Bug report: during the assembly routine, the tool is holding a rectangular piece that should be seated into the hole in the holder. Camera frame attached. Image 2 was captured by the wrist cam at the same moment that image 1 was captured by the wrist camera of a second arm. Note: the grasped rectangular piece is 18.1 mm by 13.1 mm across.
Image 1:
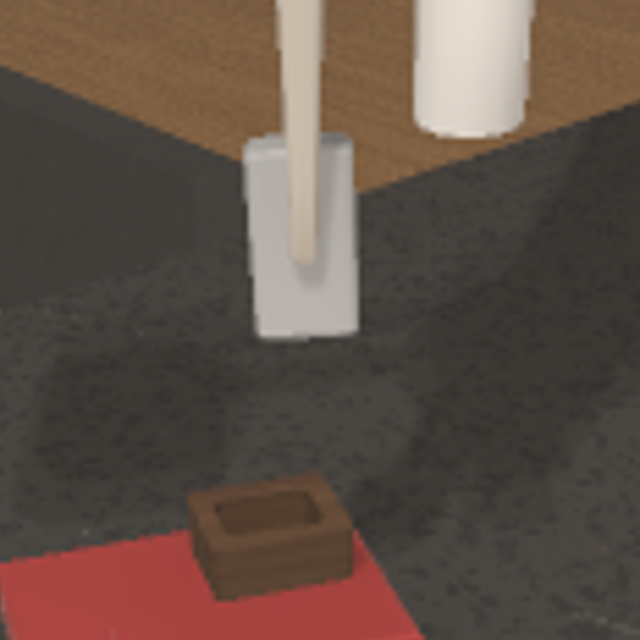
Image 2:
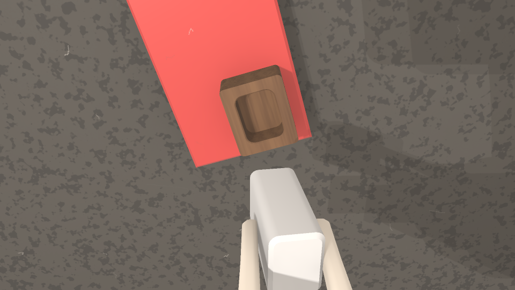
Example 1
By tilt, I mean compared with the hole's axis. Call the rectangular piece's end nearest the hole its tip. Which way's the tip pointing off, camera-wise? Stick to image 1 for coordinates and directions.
Toward the camera.

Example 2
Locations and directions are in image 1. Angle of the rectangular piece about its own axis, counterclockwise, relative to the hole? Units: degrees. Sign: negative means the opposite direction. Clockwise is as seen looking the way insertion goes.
-16

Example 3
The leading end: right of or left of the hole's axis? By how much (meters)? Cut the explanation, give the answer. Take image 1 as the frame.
Right, 0.0081 m

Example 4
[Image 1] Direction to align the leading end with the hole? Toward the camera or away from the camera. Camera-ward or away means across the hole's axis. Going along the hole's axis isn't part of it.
Toward

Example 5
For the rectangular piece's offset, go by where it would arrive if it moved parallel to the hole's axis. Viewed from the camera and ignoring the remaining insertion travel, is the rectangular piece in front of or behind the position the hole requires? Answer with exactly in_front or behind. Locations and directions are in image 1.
behind
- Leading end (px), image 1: (308, 328)
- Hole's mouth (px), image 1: (268, 510)
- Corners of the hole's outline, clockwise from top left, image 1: (211, 501), (305, 484), (327, 520), (230, 538)
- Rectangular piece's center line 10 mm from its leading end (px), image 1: (305, 272)
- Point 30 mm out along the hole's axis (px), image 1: (263, 366)
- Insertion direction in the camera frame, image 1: [0.02, 0.79, 0.61]
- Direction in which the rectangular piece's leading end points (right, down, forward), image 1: [0.06, 0.86, 0.51]
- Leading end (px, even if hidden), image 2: (271, 194)
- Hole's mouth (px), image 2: (260, 117)
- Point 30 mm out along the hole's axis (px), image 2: (263, 159)
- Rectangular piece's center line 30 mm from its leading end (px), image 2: (294, 262)
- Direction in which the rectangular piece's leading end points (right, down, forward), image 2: [-0.15, -0.43, 0.89]
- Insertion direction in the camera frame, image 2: [-0.03, -0.47, 0.88]
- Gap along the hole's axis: 0.0363 m
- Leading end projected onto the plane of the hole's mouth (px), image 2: (265, 137)
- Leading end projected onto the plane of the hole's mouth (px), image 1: (310, 504)

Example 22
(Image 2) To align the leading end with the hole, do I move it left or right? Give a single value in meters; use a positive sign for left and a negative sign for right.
0.0013
